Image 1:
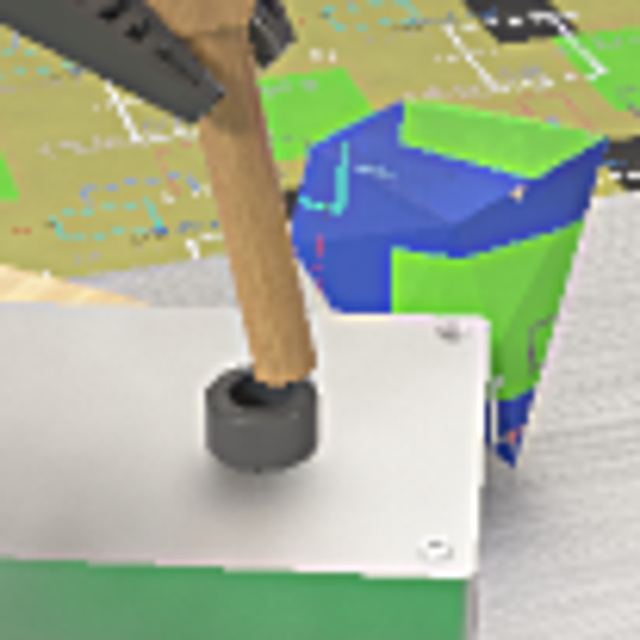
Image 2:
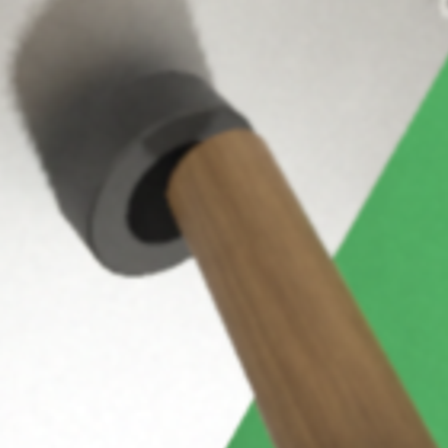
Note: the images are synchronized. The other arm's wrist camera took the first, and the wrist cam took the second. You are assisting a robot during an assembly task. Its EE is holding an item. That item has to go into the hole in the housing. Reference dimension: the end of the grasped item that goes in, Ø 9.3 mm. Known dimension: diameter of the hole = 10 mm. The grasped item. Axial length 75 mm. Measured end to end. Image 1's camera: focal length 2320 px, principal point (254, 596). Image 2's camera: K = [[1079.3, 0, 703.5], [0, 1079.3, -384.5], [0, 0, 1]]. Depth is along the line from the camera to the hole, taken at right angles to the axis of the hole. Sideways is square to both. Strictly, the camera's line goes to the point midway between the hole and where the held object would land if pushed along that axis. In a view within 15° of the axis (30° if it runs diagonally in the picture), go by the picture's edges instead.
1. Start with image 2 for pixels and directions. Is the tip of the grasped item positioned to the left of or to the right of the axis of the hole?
right
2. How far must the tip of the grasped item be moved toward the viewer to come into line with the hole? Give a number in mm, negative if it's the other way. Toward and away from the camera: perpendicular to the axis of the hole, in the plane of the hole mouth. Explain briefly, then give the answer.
Image 2: tip at (220, 174), hole at (179, 192)
Image 1: tip at (286, 367), hole at (261, 391)
Let g be the gap along the axis, d the offset away from image 2's camera, and s the offset to the right in image 2
s ≈ 3.3 mm
In image 2 it looks 1.5 mm out along the axis: 0.65 g + 0.76 d - 0.02 s = 1.5
In image 1 it looks 3.4 mm out along the axis: 0.84 g - 0.48 d - 0.25 s = 3.4
Solving: g = 4.2 mm, d = -1.5 mm
Answer: -1.5
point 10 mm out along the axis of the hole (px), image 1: (259, 332)
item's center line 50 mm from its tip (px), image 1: (213, 41)
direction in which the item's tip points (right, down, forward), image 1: [0.20, 0.81, 0.55]
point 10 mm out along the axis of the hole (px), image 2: (227, 244)
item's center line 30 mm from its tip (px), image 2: (343, 423)
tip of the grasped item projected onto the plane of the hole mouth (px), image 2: (201, 154)
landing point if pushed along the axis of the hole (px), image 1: (286, 391)
